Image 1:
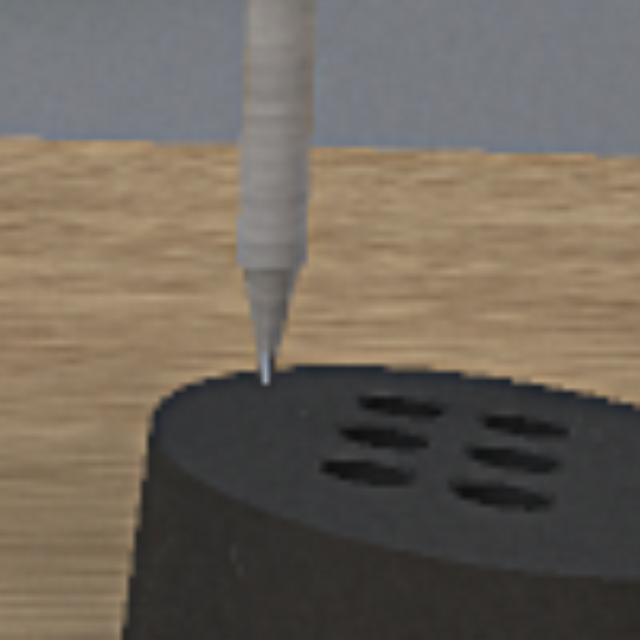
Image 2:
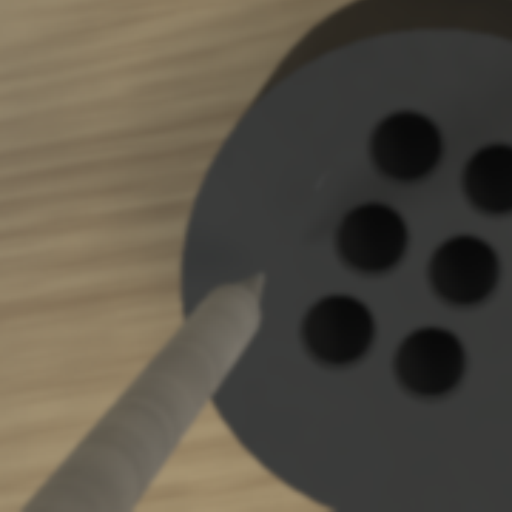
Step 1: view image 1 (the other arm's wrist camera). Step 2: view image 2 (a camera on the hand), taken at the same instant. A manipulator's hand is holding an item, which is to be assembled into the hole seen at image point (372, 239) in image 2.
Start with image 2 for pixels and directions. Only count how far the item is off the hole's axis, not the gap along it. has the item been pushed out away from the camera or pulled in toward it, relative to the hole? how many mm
pushed out away from the camera, 7 mm
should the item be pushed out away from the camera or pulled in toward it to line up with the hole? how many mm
pulled in toward the camera, 7 mm
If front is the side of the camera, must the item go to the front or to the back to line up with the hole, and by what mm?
To the front, 7 mm.
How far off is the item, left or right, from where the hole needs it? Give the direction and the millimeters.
15 mm left
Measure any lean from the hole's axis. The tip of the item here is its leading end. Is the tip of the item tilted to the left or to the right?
The tip is tilted to the right.
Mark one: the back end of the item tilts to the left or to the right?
left
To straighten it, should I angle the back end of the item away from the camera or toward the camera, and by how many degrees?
Away from the camera, 3 degrees
